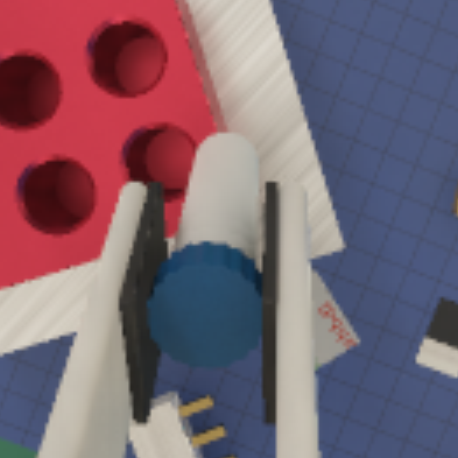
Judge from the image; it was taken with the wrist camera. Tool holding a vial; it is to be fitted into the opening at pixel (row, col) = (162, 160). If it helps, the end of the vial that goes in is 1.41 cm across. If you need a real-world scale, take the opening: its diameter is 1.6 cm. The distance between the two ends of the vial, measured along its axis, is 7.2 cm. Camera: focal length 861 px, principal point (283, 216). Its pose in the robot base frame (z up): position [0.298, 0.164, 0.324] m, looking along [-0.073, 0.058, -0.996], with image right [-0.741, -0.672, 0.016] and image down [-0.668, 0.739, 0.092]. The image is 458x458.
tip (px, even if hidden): (227, 161)
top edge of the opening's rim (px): (159, 127)
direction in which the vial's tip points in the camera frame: [-0.02, -0.38, 0.93]

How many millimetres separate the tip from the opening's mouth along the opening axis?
Hard to tell when looking along the axis: probably 0 to 14 mm. A look from the side would help.
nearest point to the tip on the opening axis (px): (157, 163)
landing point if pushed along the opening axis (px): (228, 160)
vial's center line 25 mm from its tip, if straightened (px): (220, 164)

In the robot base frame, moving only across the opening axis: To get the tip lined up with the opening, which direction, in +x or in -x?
+x

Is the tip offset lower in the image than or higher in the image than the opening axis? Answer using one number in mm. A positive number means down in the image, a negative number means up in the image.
-0.5

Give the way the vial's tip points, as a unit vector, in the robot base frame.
[0.20, -0.21, -0.96]

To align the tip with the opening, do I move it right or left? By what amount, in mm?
left, 15.4 mm

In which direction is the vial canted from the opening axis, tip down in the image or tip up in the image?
up

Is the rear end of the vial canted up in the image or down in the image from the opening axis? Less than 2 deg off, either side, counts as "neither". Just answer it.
down

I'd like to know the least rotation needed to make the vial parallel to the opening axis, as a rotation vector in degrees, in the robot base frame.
[12, 11, 0]
